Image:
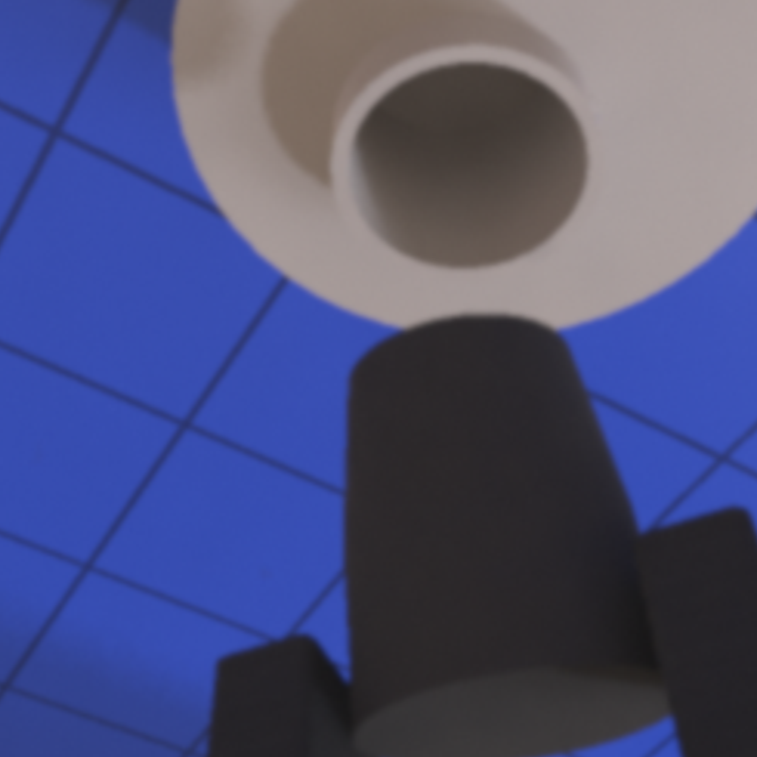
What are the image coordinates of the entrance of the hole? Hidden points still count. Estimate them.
x=467, y=170
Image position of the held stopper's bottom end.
x=459, y=374
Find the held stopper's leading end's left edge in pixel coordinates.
x=348, y=391
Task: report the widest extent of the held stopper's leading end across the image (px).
226
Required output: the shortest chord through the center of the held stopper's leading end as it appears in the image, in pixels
111
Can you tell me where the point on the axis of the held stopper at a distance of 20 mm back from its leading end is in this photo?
x=492, y=562
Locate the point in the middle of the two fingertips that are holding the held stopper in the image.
x=497, y=638
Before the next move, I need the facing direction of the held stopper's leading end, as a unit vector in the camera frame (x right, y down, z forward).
[-0.10, -0.81, 0.57]
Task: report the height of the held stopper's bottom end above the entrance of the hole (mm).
28.7
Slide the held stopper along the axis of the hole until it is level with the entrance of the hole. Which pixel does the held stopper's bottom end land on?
x=447, y=220
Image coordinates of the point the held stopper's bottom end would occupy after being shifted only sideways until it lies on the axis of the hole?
x=483, y=320
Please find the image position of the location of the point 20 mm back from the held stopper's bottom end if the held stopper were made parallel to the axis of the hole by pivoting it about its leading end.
x=470, y=519
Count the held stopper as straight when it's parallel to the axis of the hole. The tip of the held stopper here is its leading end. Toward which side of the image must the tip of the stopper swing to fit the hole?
Right
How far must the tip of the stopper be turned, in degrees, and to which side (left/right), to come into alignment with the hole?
5 degrees, right
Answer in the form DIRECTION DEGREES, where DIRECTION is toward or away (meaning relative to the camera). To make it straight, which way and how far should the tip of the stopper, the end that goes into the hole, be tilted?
away 21
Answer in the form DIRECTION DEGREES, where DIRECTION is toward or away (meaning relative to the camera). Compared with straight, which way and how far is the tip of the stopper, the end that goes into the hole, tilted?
toward 21
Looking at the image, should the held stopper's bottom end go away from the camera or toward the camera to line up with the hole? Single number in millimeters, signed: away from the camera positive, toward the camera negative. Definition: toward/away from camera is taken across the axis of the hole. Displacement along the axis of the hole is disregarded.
-6.7
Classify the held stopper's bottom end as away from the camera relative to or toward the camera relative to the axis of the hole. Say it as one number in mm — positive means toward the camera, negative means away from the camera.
-6.7
